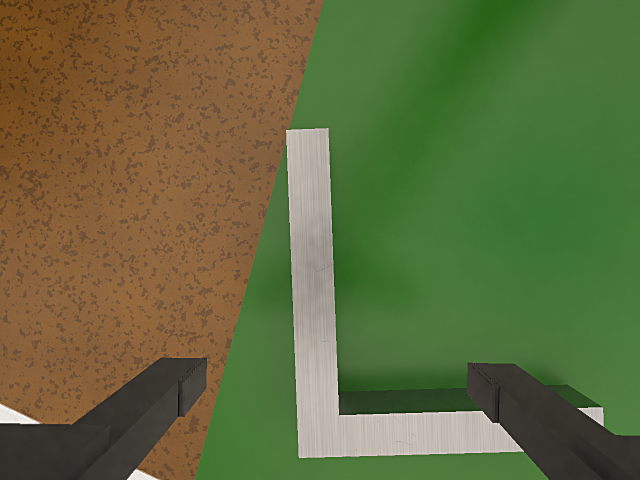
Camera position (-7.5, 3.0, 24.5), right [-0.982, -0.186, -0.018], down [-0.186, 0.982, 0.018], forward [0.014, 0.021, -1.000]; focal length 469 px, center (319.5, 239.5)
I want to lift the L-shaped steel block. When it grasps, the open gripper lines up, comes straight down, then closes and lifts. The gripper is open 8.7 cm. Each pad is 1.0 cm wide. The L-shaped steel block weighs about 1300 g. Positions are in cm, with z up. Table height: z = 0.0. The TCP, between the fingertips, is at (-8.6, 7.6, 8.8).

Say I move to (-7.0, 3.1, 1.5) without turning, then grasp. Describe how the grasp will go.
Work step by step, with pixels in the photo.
Open fingertips: (229, 230) and (406, 232)
Their height above the table: 1.5 cm
Way in: clear.
The fingers overlap it by 1.7 cm from their tips.
Width at the pads: 1.9 cm
Once gripped, the pads press on it head-on.
Weight: about 1300 g
Center of mass: (379, 346), 6.5 cm horizontally from the middle of where it's gripped
That's more twist than the pads can resist.
Answer: It swings in the fingers, since they grip too far from its center of mass.
